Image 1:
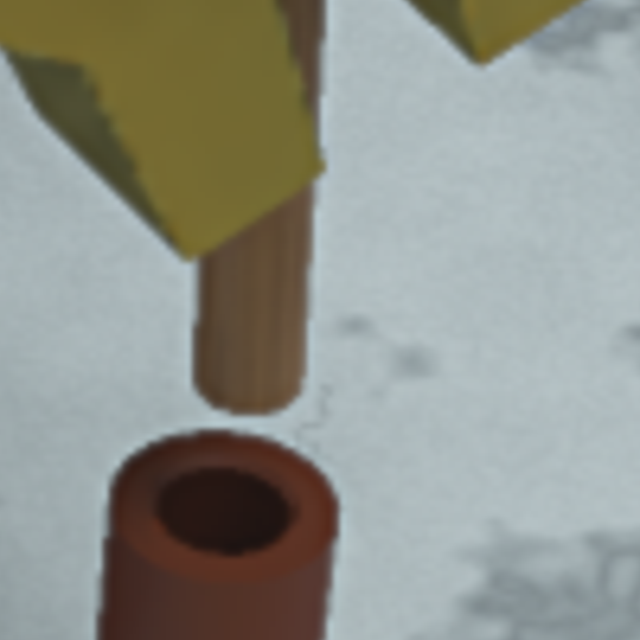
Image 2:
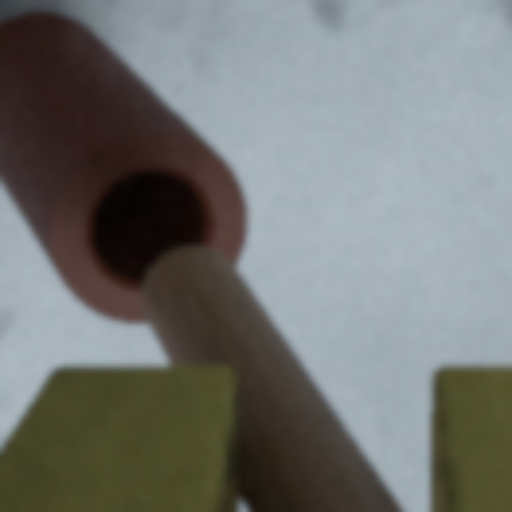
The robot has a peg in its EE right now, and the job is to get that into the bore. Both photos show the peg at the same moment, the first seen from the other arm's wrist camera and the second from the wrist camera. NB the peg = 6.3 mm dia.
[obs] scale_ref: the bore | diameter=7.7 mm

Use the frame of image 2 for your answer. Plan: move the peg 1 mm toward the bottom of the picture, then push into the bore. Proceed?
Not yet. That move goes the wrong way. Swing the peg's tail end 3° to the right, pivoting on its tip. Move the peg 1 mm toward the top of the picture. Then slide it straight in.
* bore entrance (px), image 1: (224, 505)
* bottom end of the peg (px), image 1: (248, 378)
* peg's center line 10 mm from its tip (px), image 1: (255, 239)
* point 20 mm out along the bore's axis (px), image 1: (254, 224)
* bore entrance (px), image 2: (150, 229)
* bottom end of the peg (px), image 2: (192, 295)
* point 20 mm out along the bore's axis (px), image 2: (239, 340)
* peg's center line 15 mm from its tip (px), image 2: (250, 392)
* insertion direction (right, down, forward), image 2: [-0.33, -0.35, 0.88]
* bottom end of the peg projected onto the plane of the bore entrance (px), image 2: (151, 243)
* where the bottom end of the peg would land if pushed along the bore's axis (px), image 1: (233, 515)

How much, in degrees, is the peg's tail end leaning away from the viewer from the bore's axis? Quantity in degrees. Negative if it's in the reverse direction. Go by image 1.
-2

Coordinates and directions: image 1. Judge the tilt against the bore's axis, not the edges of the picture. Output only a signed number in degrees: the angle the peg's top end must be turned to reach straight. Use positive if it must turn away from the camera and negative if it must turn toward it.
2
